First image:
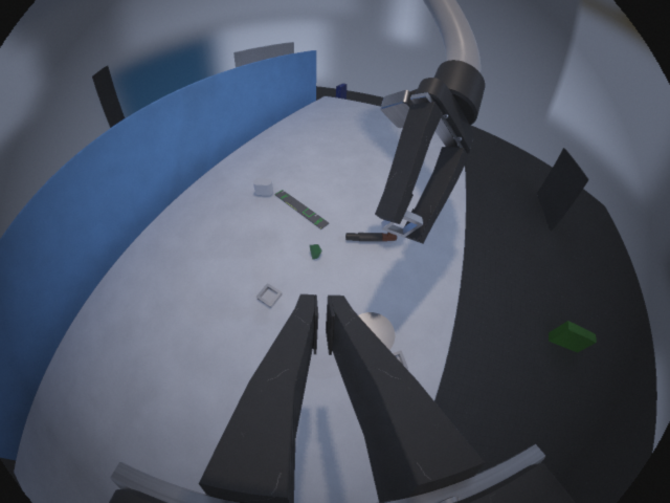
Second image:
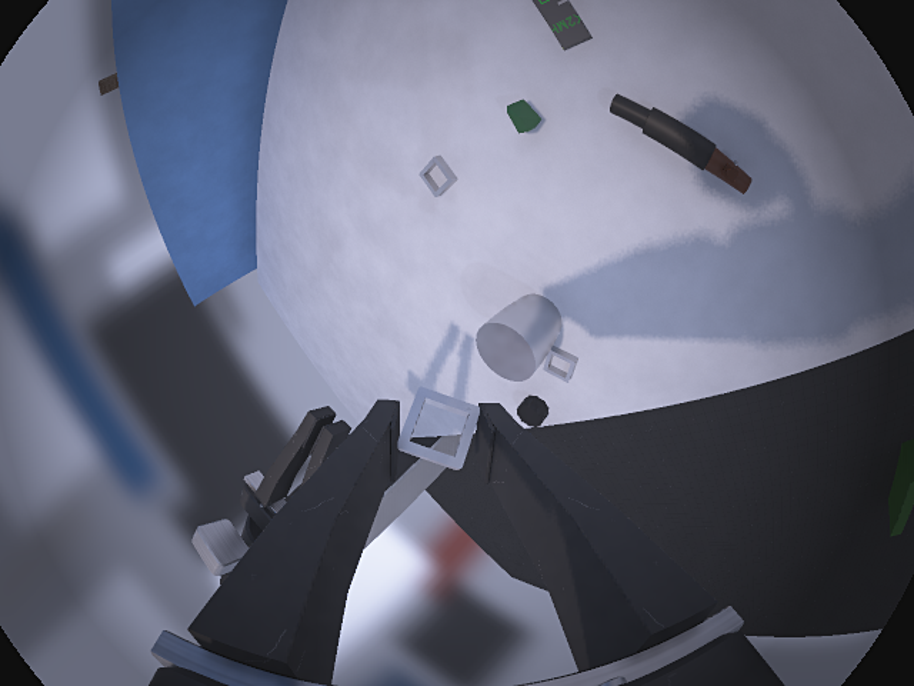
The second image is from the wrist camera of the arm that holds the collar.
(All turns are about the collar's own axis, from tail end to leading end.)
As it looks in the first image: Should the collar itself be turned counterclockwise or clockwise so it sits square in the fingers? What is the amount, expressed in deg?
clockwise, 18°

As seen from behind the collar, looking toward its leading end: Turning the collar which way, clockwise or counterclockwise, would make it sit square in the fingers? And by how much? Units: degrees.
counterclockwise, 18°

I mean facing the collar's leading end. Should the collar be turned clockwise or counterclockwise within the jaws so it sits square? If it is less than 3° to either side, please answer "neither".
clockwise
